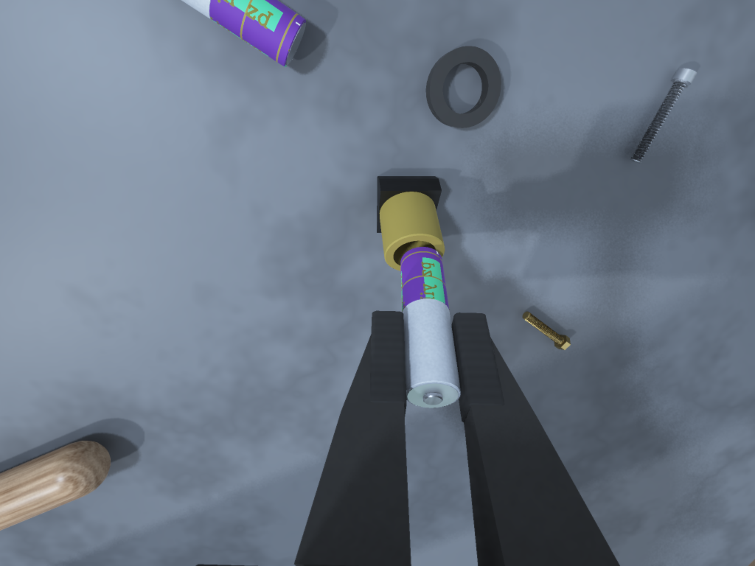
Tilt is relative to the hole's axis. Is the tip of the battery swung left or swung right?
It's swung right.
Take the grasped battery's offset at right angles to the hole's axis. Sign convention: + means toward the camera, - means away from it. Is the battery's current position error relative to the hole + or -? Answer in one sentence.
The error is -.
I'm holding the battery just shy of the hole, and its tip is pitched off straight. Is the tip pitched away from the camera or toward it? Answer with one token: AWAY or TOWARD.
AWAY
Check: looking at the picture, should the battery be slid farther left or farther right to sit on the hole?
Farther left
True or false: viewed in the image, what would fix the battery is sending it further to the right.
False
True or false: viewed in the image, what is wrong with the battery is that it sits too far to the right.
True
